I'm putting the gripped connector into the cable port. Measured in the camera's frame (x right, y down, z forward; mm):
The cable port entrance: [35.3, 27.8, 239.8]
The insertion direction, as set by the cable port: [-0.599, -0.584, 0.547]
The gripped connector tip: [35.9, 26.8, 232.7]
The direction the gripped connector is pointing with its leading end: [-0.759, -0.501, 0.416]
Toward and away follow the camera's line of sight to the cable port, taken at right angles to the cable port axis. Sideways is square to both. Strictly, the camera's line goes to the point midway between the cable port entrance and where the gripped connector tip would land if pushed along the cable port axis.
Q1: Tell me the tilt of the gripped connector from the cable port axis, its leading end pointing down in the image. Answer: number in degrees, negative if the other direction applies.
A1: +10
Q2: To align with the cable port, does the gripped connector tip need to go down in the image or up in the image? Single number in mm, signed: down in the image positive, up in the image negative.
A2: +1.3
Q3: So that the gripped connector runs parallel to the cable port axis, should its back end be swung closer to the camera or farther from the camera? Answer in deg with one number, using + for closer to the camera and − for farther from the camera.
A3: +8
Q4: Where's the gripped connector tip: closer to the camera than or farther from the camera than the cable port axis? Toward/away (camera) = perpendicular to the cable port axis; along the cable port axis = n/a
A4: Closer
